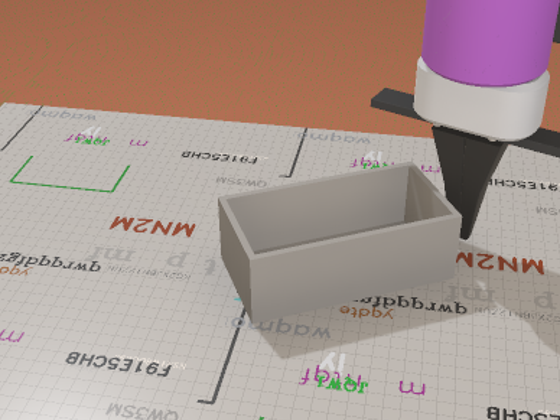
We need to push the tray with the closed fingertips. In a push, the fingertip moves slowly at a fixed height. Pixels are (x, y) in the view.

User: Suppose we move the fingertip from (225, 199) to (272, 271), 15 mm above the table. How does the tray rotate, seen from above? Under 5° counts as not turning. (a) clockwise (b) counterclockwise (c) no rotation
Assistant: b

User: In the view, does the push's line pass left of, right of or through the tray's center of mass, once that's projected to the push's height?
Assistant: Left of it

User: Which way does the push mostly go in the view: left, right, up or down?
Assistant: down
